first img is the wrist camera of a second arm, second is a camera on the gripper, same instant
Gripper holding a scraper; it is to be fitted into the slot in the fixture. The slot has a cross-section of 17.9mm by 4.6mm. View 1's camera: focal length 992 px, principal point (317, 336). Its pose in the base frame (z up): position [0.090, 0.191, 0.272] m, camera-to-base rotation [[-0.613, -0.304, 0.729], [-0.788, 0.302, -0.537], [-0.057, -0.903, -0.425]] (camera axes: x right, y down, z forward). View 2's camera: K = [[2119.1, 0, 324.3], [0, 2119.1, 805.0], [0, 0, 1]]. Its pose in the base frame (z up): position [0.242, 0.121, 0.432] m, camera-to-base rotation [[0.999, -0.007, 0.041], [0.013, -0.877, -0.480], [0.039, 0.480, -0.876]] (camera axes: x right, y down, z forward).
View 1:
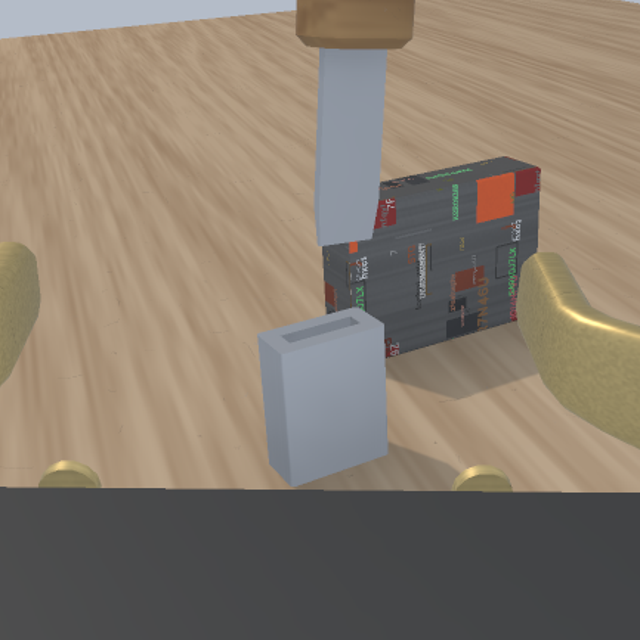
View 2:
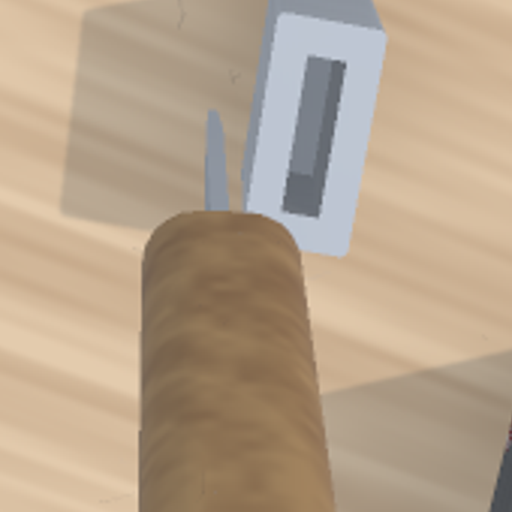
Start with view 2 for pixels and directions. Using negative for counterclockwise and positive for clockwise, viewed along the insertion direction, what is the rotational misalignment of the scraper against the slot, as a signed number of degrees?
-7.9°
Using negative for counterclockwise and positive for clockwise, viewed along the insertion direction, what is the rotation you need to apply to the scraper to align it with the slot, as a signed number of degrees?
+7.9°
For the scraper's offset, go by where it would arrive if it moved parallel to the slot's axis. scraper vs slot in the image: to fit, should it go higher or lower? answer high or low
low
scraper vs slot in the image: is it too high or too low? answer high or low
high
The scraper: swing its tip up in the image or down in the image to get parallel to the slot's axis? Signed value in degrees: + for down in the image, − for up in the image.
7.9
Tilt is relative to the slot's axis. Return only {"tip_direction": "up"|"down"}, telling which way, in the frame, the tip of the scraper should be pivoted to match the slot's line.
{"tip_direction": "down"}
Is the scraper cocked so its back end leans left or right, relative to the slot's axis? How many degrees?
right, 1.4 degrees
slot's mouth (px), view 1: (320, 329)
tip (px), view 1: (345, 242)
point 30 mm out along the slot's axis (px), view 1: (312, 200)
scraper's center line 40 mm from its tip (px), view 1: (354, 37)
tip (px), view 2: (211, 172)
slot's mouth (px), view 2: (313, 138)
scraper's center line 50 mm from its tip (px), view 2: (223, 377)
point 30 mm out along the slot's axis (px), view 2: (323, 197)
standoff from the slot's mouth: 23.9 mm
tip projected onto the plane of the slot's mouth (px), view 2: (213, 127)
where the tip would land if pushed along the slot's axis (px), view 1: (350, 347)
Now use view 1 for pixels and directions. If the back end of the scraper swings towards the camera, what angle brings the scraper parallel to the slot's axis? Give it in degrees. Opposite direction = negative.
6.1
